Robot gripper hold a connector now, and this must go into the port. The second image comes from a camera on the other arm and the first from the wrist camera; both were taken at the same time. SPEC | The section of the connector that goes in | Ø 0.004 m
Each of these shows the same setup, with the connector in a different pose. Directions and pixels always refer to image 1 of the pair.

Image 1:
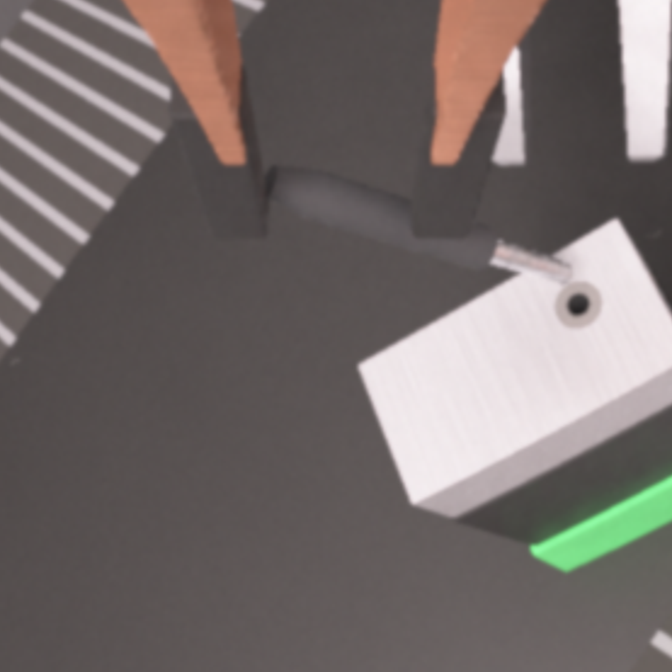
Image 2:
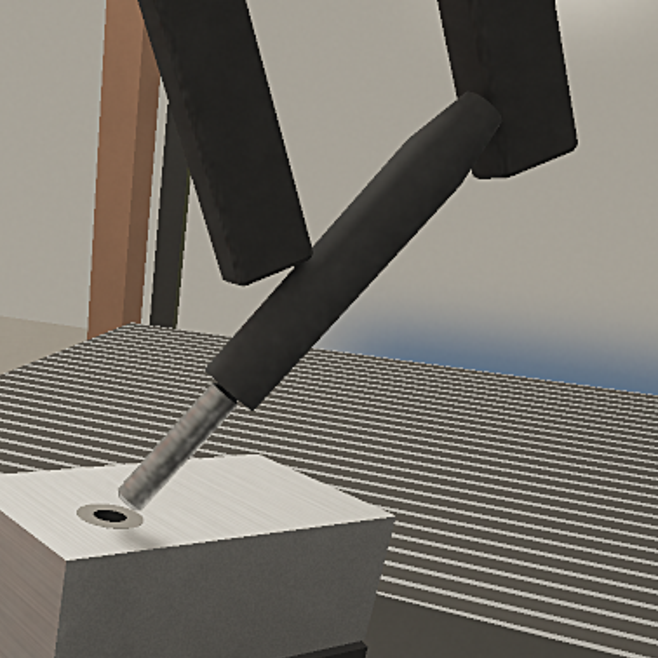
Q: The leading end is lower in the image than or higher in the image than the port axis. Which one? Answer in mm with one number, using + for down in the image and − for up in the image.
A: -4.6
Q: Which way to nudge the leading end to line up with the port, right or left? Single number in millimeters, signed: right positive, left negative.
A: 0.6
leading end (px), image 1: [567, 274]

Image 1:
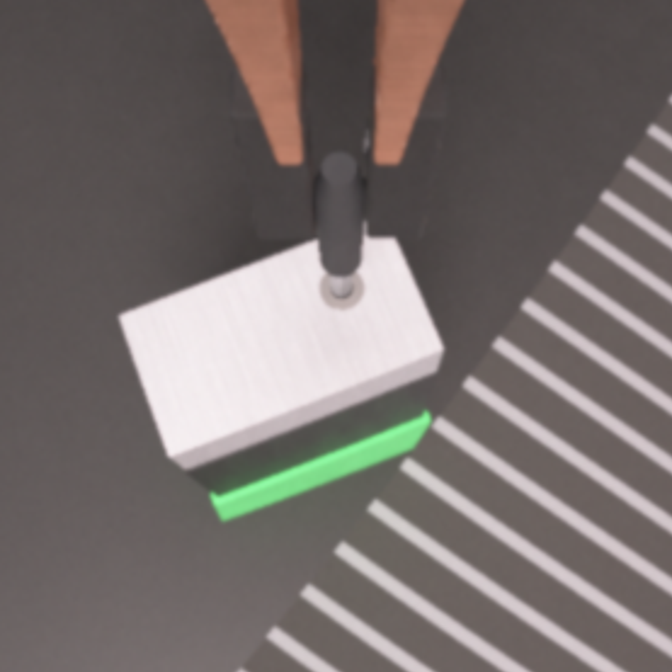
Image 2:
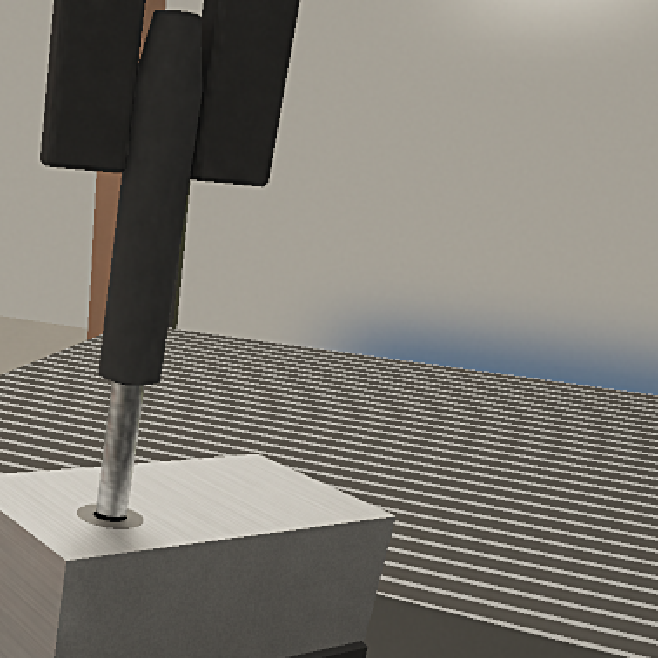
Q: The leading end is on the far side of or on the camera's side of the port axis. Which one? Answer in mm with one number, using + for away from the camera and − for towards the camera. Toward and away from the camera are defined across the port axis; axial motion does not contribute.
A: 0.1
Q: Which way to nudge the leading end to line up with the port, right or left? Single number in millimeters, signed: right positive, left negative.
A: 0.1
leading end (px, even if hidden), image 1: [341, 287]

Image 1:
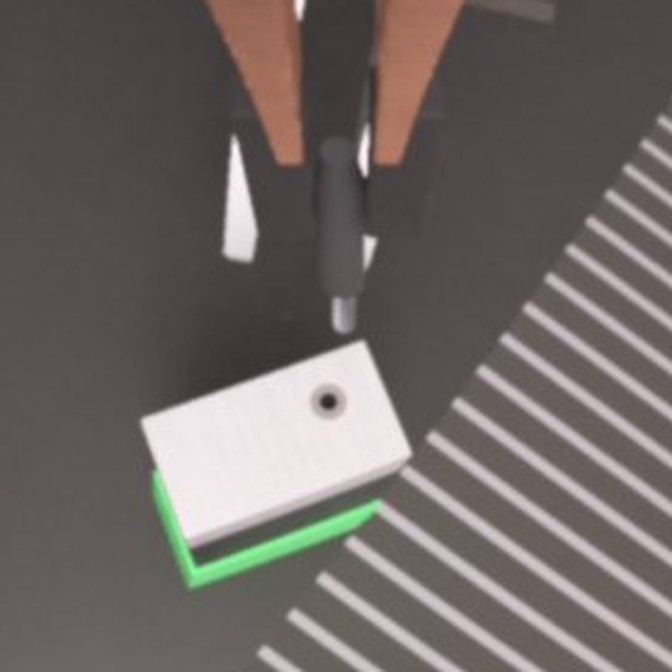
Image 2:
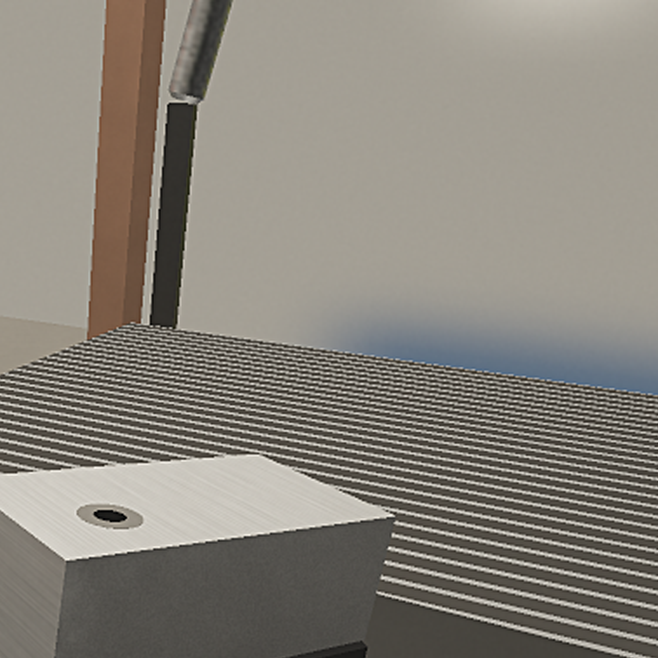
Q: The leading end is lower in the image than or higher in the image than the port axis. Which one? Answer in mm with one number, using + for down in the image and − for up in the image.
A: -3.1
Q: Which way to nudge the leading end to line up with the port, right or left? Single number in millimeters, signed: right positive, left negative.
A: 1.0
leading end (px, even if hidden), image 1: [344, 324]
